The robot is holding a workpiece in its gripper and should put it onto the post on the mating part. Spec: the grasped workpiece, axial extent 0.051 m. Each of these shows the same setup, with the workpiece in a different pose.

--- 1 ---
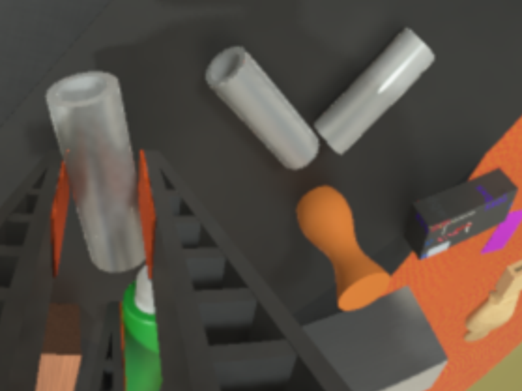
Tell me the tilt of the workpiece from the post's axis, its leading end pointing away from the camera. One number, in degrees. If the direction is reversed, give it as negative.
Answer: -3
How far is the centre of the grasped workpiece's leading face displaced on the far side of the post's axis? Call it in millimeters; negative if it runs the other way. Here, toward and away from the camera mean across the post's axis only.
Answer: -2.0
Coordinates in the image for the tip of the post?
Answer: [156, 273]

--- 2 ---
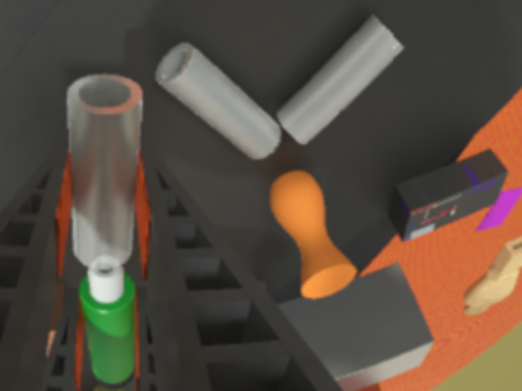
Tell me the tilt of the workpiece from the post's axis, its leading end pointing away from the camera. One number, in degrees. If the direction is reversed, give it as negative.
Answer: -5
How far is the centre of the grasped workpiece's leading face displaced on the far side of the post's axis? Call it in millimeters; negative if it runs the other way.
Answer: -4.3
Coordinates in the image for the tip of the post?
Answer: [105, 266]

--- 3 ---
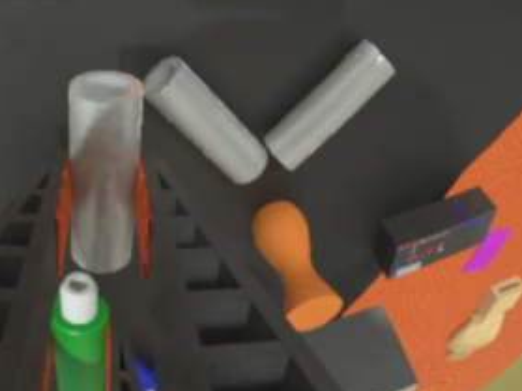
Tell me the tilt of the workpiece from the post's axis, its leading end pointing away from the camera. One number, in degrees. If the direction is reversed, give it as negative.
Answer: -5
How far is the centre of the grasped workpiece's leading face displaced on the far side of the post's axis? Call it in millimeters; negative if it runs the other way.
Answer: +1.7
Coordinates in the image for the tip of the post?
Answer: [78, 284]

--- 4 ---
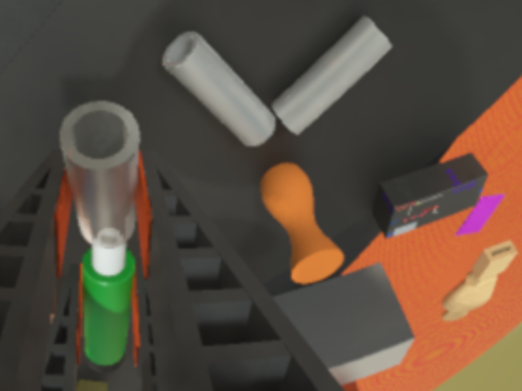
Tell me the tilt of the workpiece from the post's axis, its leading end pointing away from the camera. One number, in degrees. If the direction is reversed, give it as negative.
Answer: +18
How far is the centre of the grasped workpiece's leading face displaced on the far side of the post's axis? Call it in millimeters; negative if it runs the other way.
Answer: -6.0
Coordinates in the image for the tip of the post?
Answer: [109, 238]

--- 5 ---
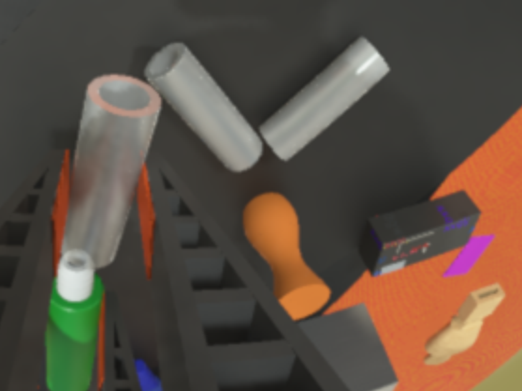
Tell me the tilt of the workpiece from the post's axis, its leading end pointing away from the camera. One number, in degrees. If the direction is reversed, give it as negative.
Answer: 0
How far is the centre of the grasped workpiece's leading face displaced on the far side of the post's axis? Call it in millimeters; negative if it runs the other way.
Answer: -2.0
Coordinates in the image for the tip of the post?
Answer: [76, 260]
